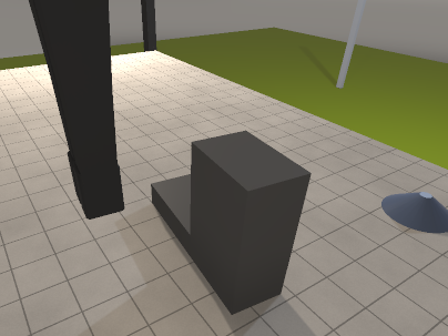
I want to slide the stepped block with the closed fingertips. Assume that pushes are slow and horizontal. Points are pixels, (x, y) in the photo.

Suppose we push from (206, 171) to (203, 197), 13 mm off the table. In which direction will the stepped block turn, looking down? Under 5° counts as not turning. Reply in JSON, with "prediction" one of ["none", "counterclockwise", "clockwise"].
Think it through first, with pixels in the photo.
In the photo, it goes mostly down.
The center of mass is at (225, 219). Projected to the push's height, it's at (223, 243).
The push's line passes left of the center of mass.
Pushing down, left of the center of mass, turns it counterclockwise.
Answer: {"prediction": "counterclockwise"}
